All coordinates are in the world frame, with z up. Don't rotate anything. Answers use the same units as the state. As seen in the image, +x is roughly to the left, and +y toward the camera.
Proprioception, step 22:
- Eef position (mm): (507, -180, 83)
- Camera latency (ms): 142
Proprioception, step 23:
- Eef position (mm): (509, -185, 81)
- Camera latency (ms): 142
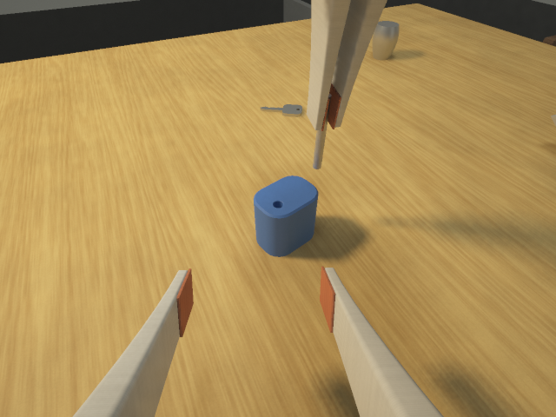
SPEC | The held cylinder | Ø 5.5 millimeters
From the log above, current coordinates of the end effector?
(509, -185, 81)
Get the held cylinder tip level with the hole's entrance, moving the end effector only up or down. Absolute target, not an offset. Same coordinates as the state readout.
(509, -185, 71)
